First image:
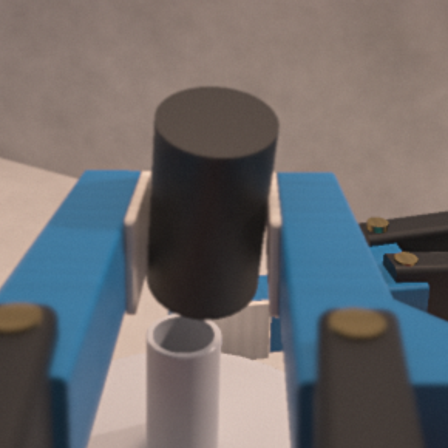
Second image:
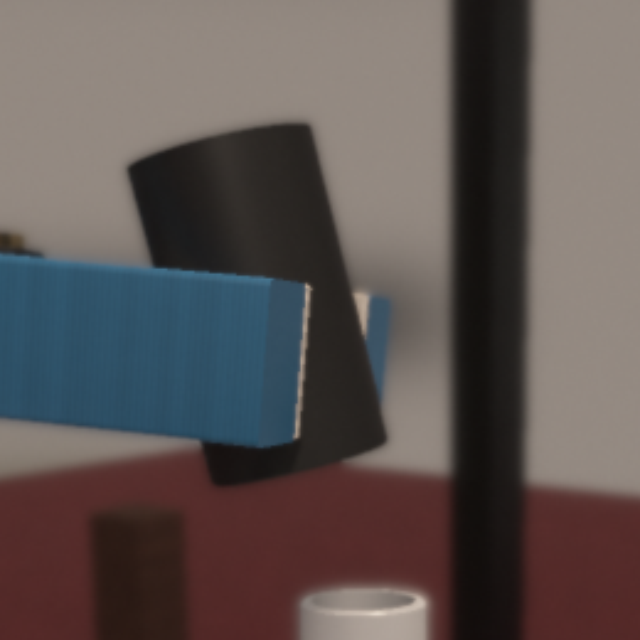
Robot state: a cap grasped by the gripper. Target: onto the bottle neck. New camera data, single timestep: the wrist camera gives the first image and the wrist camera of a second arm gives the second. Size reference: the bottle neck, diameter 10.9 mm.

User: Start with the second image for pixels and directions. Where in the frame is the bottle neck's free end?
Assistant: [363, 599]

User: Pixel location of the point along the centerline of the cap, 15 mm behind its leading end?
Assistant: [254, 284]

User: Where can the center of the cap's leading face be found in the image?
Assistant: [301, 464]

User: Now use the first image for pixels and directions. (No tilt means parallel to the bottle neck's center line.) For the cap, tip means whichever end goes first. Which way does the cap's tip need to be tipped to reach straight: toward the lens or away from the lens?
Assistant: Toward the lens, by 13.4°.

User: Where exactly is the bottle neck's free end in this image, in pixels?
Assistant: [183, 334]

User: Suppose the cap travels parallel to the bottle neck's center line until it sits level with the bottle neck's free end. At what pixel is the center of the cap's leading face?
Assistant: [200, 354]

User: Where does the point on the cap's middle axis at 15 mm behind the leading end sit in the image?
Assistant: [210, 191]

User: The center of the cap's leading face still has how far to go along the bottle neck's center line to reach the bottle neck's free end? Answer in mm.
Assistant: 11.7 mm

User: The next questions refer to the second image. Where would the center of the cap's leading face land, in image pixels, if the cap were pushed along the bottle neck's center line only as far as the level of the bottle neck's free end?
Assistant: [302, 603]

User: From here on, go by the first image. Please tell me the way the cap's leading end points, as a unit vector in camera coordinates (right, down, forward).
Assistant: [-0.08, 0.88, 0.47]

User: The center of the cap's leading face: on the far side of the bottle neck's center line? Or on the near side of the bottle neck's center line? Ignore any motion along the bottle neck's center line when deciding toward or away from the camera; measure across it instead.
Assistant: near side

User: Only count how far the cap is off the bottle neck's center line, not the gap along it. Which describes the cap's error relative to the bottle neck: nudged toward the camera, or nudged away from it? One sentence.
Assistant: It's nudged toward the camera.

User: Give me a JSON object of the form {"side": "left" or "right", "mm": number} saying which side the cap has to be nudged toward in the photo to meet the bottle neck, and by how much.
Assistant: {"side": "left", "mm": 2.5}

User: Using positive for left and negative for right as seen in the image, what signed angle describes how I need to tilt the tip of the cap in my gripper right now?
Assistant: -3.0°

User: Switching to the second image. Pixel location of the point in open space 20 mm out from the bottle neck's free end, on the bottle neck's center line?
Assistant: [362, 362]

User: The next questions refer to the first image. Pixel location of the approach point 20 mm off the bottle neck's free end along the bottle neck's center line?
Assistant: [185, 207]

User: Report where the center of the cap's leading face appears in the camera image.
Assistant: [202, 278]

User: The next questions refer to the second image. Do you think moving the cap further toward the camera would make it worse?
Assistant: Yes
